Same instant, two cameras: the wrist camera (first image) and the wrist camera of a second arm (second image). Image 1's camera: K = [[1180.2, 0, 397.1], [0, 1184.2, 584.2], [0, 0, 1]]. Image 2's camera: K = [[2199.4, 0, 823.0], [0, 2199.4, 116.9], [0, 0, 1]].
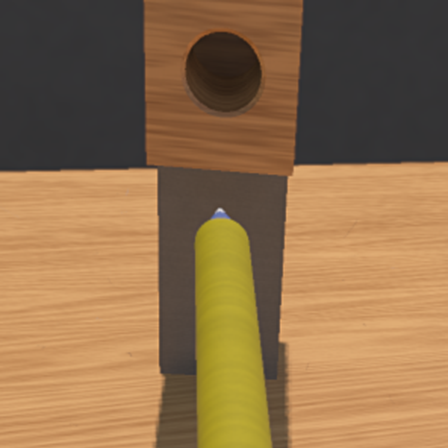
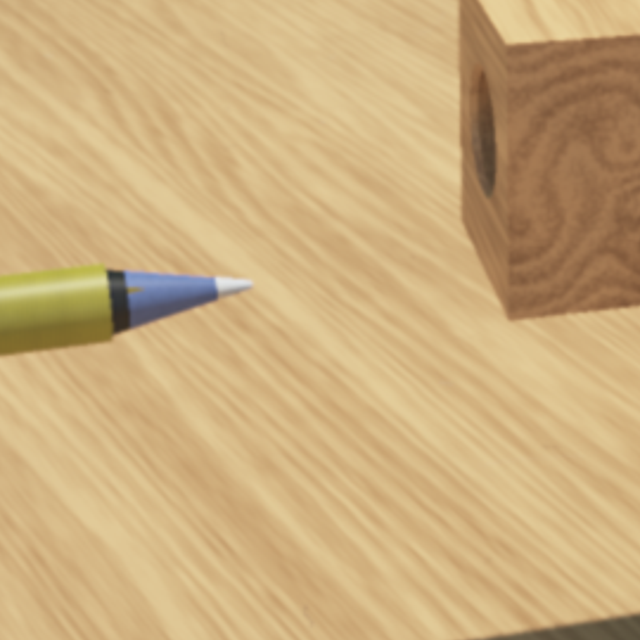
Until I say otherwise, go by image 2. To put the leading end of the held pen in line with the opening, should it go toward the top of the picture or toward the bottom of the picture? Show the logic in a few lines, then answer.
Leading end at (251, 284), opening at (482, 130)
Gap along the axis ≈ 29.8 mm
Pushed straight in, it lands at (484, 260)
Its miss has a component of 129.3 px toward the bottom of the picture
Scale that way ≈ 7.7 px/mm
Offset = 129.3 / 7.7 = 16.8 mm
=> Up
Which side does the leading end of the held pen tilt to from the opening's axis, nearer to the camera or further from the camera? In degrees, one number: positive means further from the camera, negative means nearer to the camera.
2
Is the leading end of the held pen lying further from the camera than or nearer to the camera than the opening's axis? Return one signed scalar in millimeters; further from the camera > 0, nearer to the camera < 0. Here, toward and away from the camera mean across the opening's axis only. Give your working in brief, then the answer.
Image 2: leading end at (251, 284), opening at (482, 130)
Image 1: leading end at (219, 211), opening at (223, 73)
Let g be the gap along the axis, d the offset away from image 2's camera, and s the offset downward in image 2
s ≈ 16.8 mm
In image 2 it looks 30.5 mm out along the axis: 0.98 g + 0.18 d - 0.01 s = 30.5
In image 1 it looks 1.7 mm across the axis (right is positive): -0.88 d + 0.47 s = 1.7
Solving: g = 30.0 mm, d = 7.0 mm
=> 7.0
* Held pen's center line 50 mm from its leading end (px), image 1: (226, 318)
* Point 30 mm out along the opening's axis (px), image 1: (219, 114)
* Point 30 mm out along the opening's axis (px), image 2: (242, 151)
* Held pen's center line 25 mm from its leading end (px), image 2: (44, 310)
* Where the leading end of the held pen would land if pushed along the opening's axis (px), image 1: (223, 163)
